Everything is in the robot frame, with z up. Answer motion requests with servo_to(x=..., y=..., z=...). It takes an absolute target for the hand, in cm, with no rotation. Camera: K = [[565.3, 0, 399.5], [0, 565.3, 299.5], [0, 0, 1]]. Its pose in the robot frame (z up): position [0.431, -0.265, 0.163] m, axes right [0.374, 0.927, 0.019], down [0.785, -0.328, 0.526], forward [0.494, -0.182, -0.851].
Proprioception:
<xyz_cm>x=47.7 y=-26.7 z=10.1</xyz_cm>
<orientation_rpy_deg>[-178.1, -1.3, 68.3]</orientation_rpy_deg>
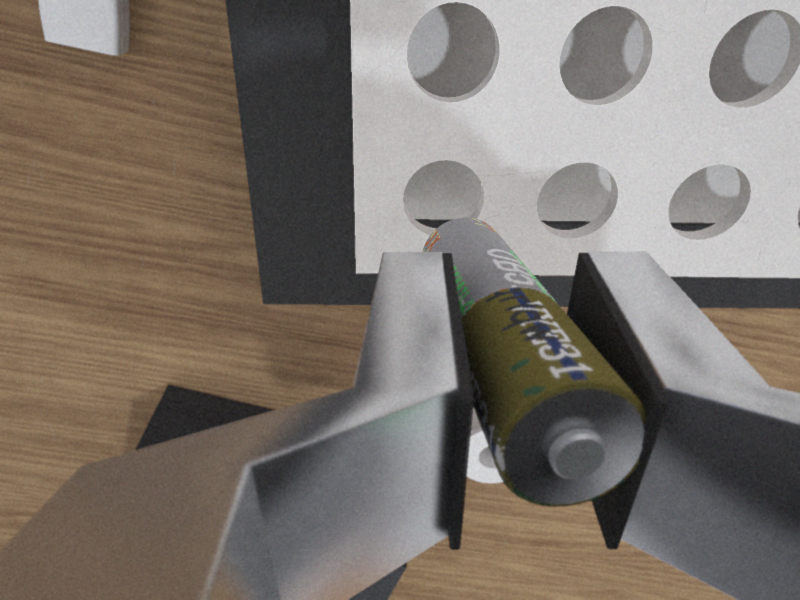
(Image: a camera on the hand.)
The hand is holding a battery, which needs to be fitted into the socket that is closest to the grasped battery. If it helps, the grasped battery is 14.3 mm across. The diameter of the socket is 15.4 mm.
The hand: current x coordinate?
47.7

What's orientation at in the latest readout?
[-178.1, -1.3, 68.3]

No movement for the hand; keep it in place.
servo_to(x=47.7, y=-26.7, z=10.1)

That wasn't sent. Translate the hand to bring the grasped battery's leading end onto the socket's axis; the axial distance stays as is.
servo_to(x=47.2, y=-26.7, z=10.1)
